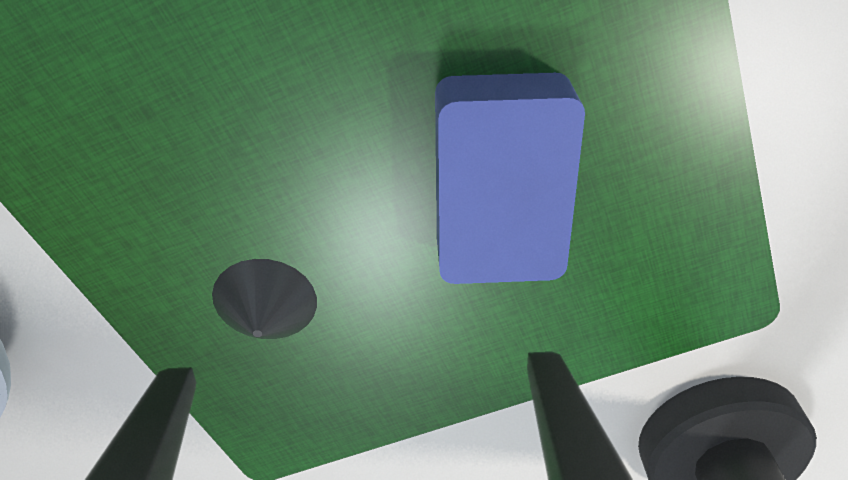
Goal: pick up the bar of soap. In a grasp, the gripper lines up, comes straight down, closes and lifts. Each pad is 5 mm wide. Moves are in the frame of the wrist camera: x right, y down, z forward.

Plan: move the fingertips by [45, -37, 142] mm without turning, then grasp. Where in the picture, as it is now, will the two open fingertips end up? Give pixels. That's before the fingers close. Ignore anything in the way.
[430, 207] and [590, 201]

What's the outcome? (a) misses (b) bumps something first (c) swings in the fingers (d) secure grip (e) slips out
a

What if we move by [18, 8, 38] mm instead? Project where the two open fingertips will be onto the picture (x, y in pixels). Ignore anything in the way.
[321, 379] and [578, 367]

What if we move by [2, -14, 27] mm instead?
[240, 291] and [517, 279]

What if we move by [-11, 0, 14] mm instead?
[163, 362] and [464, 349]

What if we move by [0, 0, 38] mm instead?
[246, 344] and [504, 333]
